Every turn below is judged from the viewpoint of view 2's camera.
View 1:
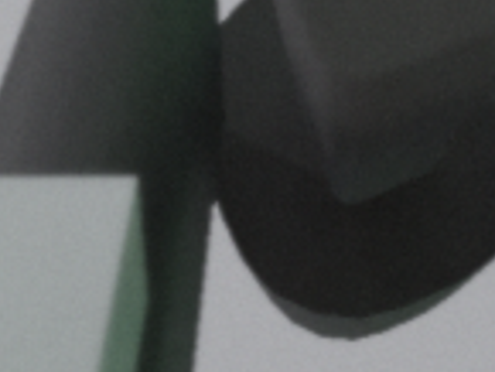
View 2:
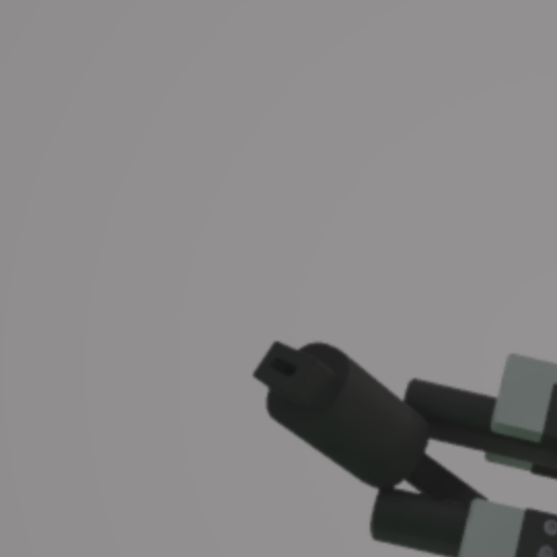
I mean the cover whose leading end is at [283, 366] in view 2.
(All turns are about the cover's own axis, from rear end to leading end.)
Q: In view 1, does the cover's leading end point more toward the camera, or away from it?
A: away
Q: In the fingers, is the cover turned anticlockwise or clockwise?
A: clockwise
